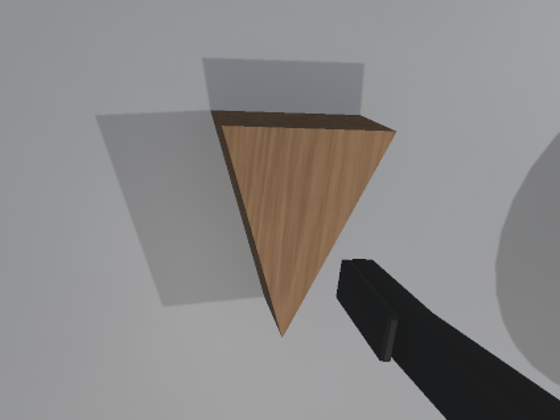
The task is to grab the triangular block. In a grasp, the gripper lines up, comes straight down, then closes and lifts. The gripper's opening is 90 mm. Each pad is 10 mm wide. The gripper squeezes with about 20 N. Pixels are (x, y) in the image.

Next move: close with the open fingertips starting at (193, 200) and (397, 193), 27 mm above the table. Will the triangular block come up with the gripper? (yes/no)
yes
